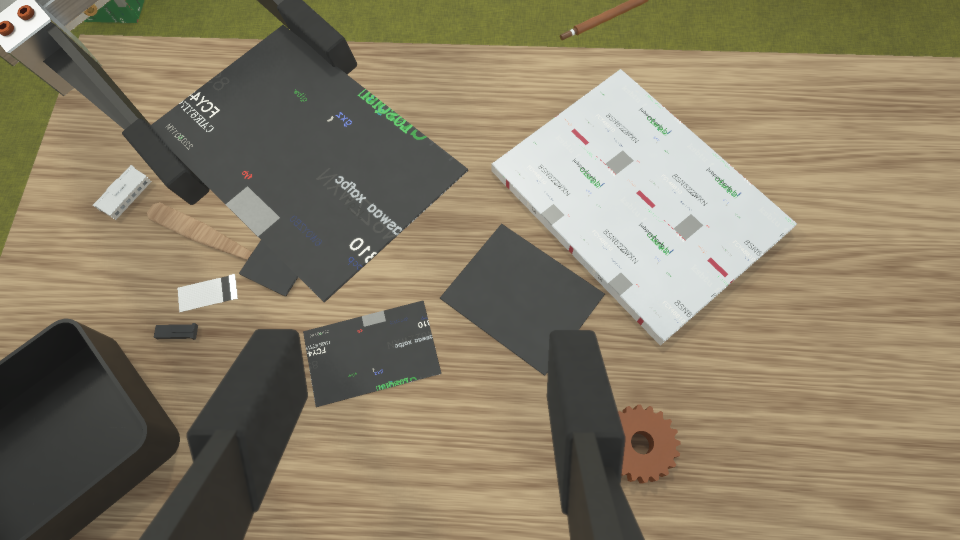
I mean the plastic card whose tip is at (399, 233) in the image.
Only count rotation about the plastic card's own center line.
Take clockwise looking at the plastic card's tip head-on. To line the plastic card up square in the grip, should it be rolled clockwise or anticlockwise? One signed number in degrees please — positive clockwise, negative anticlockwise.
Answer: -5

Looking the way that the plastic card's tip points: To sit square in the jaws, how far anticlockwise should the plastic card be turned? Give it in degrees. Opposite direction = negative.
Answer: -5
